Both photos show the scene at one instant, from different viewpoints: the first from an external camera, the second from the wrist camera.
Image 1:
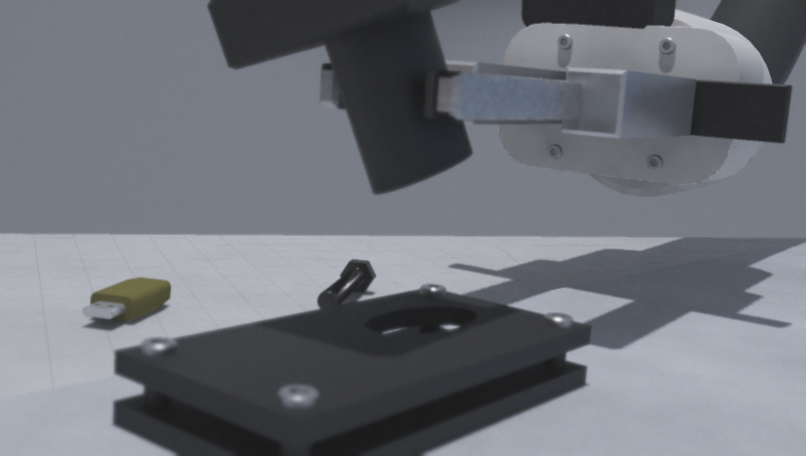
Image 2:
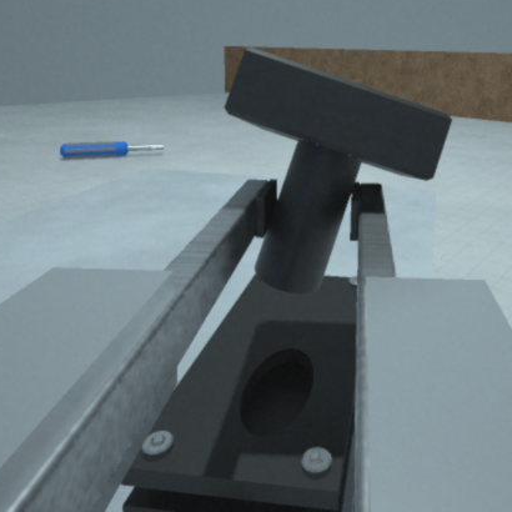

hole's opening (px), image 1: [422, 319]
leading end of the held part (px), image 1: [424, 172]
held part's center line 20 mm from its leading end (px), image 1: [396, 83]
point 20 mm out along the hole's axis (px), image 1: [429, 230]
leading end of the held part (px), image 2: [288, 273]
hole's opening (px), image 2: [278, 386]
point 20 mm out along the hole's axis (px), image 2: [278, 317]
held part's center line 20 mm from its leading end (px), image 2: [314, 197]
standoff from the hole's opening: 32.4 mm
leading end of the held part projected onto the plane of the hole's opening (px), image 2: [288, 387]
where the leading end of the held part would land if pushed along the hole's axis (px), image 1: [413, 317]

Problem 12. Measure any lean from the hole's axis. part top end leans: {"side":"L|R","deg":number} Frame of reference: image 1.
{"side":"L","deg":21}

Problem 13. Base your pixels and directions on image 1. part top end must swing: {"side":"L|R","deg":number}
{"side":"R","deg":21}

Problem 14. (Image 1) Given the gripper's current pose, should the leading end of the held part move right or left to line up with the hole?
right

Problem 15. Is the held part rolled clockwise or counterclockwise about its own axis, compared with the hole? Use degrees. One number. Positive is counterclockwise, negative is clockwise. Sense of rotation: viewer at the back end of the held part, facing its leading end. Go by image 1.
5

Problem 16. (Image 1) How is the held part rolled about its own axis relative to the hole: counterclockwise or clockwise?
counterclockwise

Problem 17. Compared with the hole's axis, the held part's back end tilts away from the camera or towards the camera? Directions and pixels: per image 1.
towards

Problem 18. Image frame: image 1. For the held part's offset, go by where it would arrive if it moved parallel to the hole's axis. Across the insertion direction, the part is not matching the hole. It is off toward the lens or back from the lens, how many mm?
Back from the lens, 1.5 mm.

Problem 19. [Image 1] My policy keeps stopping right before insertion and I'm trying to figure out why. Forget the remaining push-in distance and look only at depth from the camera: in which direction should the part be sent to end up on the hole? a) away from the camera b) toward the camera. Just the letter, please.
b

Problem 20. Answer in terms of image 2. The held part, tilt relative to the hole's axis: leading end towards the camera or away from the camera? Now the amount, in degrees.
11° towards
